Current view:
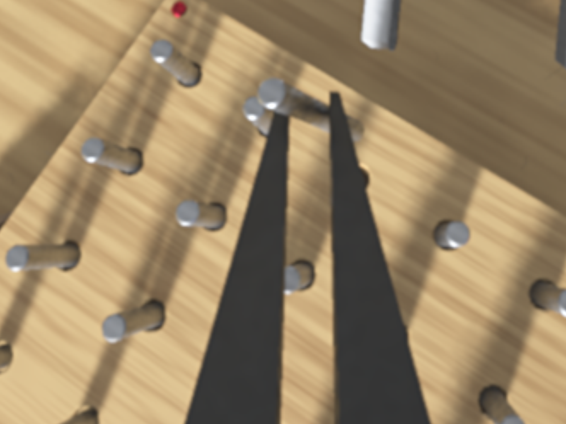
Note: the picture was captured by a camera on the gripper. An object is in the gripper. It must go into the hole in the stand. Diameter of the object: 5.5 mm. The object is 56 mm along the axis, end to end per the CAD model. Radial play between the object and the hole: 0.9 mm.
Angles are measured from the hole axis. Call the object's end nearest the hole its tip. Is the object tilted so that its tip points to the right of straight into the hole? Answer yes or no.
yes

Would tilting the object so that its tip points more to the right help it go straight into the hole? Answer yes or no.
no

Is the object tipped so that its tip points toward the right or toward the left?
Its tip points toward the right.

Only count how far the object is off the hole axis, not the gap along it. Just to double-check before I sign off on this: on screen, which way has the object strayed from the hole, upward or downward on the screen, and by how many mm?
Upward, 9.8 mm

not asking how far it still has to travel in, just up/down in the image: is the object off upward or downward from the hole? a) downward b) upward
b
